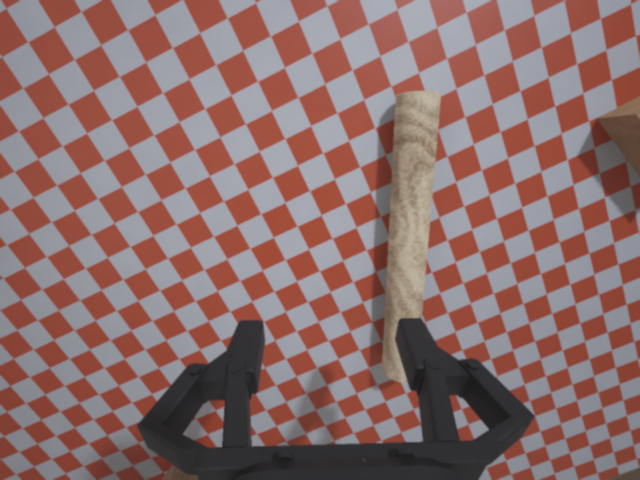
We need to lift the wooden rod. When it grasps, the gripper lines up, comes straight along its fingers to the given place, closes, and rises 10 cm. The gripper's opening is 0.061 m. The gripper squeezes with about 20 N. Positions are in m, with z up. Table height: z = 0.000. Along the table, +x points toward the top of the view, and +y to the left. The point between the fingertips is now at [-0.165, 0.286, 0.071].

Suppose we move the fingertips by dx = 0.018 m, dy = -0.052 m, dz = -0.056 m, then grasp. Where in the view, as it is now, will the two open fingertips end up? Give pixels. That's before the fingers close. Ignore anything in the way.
[359, 253] and [456, 252]

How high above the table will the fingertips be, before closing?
0.015 m

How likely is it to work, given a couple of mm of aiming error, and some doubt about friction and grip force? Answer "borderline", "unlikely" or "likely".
likely
